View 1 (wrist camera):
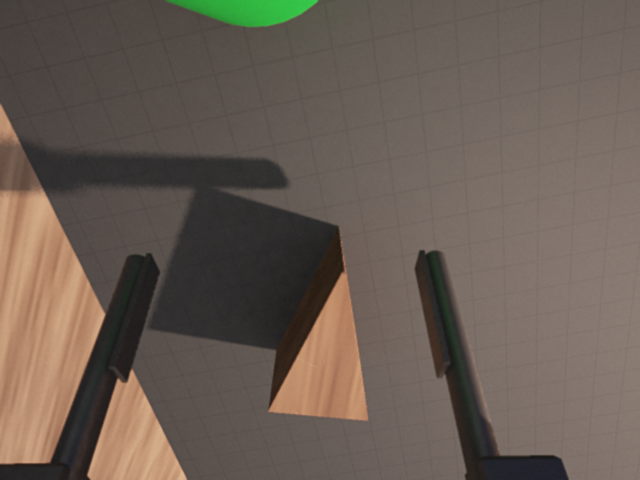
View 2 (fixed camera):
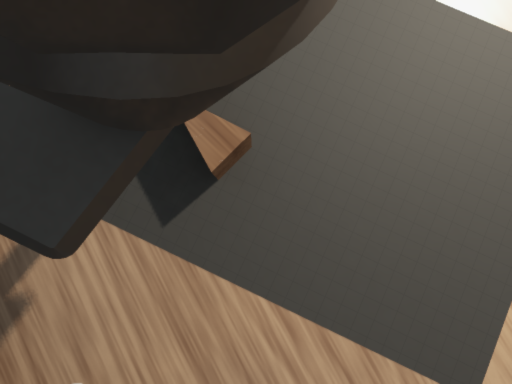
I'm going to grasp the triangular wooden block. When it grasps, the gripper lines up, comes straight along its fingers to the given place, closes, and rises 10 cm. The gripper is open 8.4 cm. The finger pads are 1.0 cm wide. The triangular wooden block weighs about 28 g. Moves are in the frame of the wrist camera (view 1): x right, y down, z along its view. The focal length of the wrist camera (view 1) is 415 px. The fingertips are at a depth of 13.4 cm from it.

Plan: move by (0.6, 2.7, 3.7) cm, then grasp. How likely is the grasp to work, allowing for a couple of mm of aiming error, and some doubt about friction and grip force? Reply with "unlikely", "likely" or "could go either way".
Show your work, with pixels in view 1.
Open fingertips: (206, 324) and (410, 321)
Their height above the table: 1.4 cm
Way in: clear.
The fingers overlap it by 2.7 cm from their tips.
Width at the pads: 3.2 cm
Once gripped, the pads press on it about 20° from head-on.
Weight: about 28 g
Center of mass: (325, 341)
The pads can hold that.
Answer: likely

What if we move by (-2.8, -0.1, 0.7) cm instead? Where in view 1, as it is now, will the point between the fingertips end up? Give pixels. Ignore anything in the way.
(206, 257)
